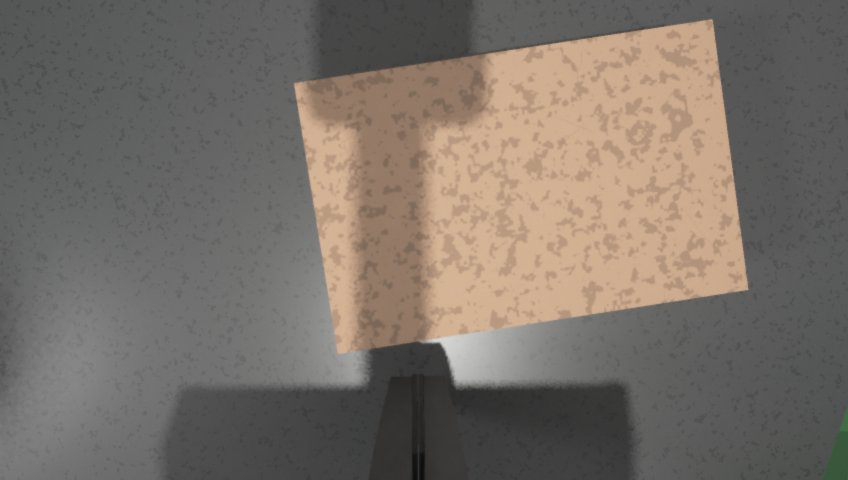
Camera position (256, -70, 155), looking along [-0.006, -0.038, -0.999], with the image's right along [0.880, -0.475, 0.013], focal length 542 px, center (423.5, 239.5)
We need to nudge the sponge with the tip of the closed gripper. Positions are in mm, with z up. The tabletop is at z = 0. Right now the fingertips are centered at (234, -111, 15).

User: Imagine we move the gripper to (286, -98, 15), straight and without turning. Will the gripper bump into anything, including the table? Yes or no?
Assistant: Yes

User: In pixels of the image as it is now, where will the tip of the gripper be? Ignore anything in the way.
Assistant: (570, 262)
